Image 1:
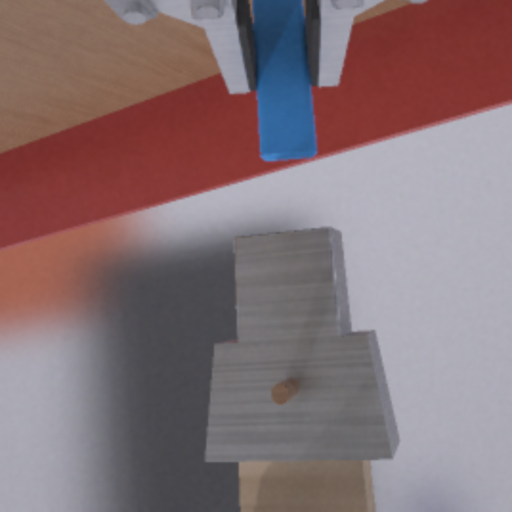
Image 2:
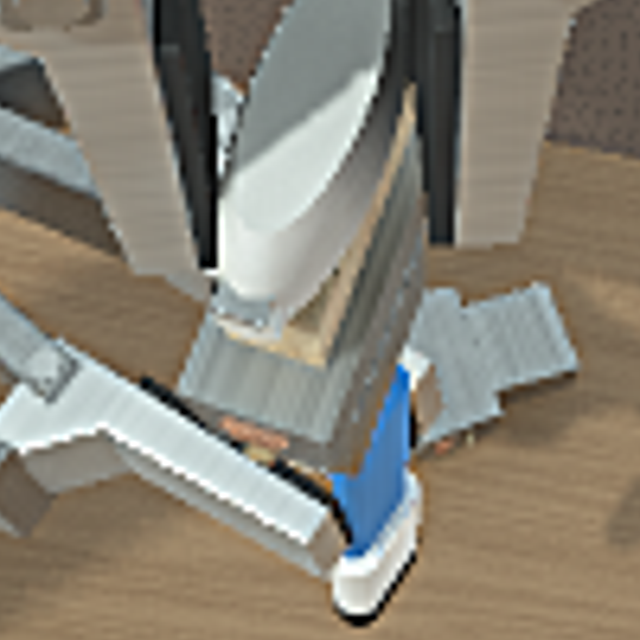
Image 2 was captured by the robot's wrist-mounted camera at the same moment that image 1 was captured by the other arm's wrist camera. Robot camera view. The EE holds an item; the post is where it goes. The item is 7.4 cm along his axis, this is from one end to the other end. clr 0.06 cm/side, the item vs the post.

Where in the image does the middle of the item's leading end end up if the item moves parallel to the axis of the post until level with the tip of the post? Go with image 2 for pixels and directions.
(341, 408)
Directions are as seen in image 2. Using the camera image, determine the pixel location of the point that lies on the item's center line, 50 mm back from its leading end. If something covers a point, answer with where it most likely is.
(323, 201)
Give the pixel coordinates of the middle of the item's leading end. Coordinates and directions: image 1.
(288, 234)
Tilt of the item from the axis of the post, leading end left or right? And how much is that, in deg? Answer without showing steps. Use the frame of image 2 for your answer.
0°
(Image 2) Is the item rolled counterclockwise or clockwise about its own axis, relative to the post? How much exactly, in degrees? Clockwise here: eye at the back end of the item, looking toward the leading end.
counterclockwise, 15°
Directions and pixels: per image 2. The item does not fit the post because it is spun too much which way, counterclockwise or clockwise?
counterclockwise
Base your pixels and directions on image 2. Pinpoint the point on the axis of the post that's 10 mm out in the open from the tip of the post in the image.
(368, 389)
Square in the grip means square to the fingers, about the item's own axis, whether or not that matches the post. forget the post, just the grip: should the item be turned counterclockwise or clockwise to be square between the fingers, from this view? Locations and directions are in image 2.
counterclockwise
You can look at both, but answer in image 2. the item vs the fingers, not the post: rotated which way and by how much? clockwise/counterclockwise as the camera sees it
clockwise, 24°
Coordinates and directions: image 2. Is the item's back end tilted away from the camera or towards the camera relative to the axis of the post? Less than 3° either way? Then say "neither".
neither
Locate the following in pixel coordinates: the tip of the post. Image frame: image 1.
(289, 158)
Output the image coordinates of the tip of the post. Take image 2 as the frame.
(369, 412)
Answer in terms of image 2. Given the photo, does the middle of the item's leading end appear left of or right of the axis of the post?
left
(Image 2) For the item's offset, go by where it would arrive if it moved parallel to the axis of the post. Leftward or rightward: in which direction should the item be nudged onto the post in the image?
Rightward
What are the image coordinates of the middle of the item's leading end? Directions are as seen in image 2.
(337, 363)
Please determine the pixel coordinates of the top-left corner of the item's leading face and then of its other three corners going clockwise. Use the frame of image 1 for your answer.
(232, 237), (330, 226), (342, 231), (251, 240)
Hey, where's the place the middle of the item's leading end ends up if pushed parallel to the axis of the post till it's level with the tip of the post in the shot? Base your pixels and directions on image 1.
(283, 156)
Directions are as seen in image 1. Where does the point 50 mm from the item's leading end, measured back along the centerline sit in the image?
(306, 484)
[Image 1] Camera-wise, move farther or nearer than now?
Farther
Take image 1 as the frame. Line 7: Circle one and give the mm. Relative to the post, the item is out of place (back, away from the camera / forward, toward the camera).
Forward, toward the camera, 3.1 mm
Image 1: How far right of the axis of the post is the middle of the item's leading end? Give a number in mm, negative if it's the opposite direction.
-1.6
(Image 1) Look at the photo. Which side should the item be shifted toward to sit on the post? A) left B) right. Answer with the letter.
B
